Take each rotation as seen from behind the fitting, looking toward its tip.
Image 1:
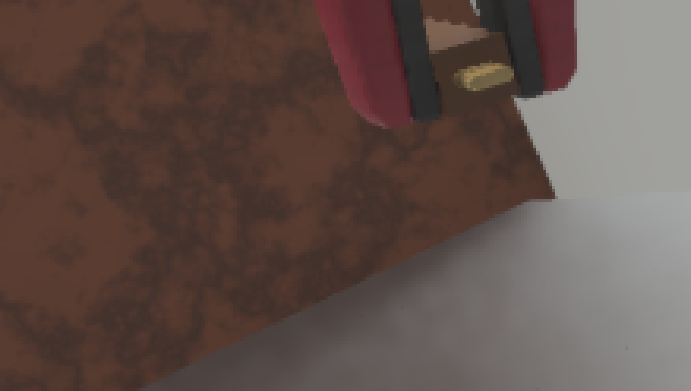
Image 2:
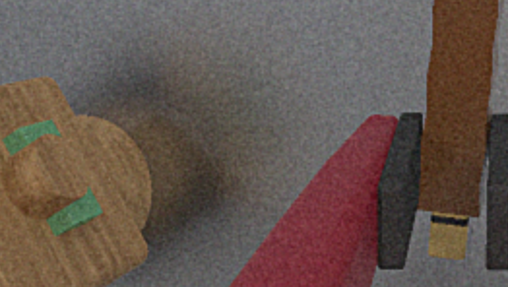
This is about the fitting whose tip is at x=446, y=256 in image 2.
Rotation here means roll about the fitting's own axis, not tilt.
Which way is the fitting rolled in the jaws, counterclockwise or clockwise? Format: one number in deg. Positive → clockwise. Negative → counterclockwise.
5
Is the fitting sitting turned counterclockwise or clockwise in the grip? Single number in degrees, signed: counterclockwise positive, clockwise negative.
-5
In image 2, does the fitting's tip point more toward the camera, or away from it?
away
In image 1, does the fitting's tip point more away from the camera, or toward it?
toward
